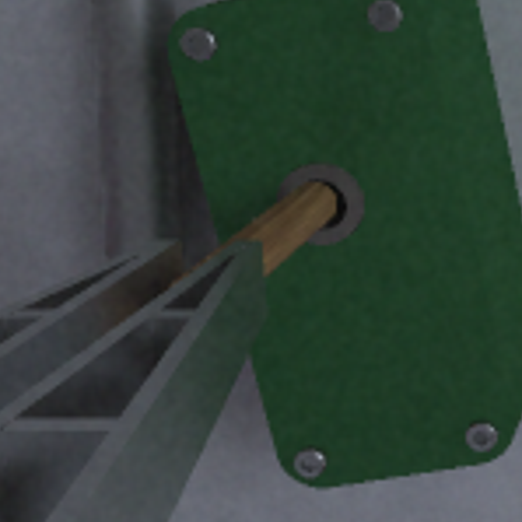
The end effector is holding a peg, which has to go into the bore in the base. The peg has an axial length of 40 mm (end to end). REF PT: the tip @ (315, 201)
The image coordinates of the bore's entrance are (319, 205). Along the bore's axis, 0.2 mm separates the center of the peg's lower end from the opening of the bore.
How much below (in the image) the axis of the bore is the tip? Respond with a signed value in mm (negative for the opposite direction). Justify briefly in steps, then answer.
Tip at (315, 201), bore at (319, 205)
Gap along the axis ≈ 0.2 mm
Pushed straight in, it lands at (316, 201)
Its miss has a component of 3.7 px toward the top of the picture
Scale that way ≈ 6.17 px/mm
Offset = 3.7 / 6.17 = 0.6 mm
Final answer: -0.6
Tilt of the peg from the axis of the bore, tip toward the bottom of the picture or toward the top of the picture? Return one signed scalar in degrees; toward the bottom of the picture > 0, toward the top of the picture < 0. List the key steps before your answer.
Tip at (315, 201)
10 mm back along its center line: (288, 224)
If it were straight, that would be at (288, 224)
The difference has a component of 0.0 px toward the bottom of the picture
At about 6.53 px/mm, that's 0.0 / 6.53 = 0.0 mm
Its back end leans asin(0.0 / 10) = 0° that way
Final answer: 0
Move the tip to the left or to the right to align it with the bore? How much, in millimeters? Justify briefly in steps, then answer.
Tip at (315, 201), bore at (319, 205)
Gap along the axis ≈ 0.2 mm
Pushed straight in, it lands at (316, 201)
Its miss has a component of 2.9 px to the left
Scale that way ≈ 6.54 px/mm
Offset = 2.9 / 6.54 = 0.4 mm
Final answer: right, 0.4 mm
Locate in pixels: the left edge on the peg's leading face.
(296, 202)
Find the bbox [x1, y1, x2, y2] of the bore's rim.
[292, 179, 346, 230]
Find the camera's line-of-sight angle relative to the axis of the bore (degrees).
29 degrees
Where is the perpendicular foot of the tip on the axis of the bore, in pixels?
(319, 205)
